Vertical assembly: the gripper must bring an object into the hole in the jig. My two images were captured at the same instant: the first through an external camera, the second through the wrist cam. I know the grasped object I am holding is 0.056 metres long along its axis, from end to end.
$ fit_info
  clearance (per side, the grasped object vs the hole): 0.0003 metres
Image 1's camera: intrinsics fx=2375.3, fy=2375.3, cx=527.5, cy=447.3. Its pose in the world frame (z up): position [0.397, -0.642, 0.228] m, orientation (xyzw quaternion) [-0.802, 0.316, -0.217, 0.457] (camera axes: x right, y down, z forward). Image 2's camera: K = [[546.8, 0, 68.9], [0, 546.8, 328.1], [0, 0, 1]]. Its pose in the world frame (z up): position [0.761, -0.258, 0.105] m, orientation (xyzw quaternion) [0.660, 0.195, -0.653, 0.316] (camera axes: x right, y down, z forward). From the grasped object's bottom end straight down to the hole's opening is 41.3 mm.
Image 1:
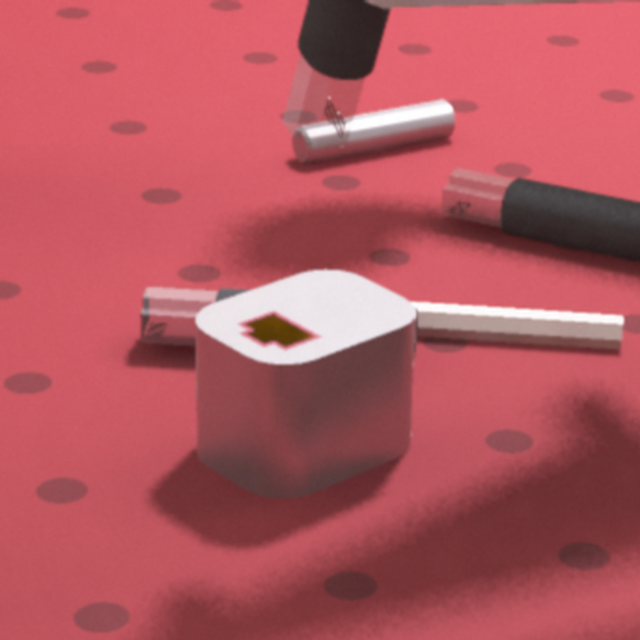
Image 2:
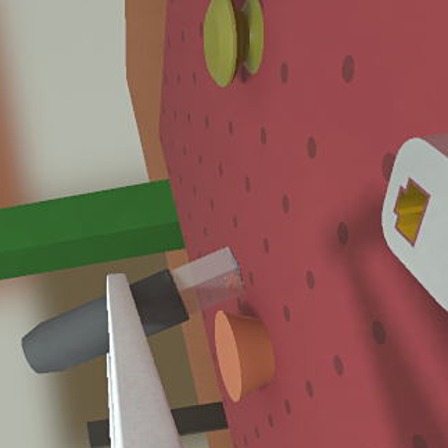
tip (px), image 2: (237, 269)
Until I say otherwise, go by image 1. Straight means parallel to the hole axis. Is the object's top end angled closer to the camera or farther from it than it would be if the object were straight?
It's angled closer to the camera.
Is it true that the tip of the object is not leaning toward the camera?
Yes
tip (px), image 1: (315, 129)
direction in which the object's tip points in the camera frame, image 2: [0.90, -0.38, -0.21]
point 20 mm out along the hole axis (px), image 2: (325, 227)
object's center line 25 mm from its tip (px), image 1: (348, 8)
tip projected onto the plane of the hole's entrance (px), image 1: (312, 337)
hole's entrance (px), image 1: (279, 330)
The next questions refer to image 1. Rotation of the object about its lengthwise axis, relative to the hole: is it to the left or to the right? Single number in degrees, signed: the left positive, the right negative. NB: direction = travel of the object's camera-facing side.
14
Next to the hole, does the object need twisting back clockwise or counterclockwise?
counterclockwise
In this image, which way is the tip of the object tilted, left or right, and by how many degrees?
Left, 12 degrees
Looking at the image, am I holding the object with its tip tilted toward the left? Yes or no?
Yes
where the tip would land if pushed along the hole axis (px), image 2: (410, 240)
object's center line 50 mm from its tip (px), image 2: (53, 346)
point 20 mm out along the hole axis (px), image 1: (280, 232)
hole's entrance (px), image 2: (411, 212)
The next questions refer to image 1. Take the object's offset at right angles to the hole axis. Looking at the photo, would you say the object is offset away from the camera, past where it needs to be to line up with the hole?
No
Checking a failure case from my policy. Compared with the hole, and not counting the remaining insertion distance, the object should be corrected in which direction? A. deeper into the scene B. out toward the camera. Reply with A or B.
A
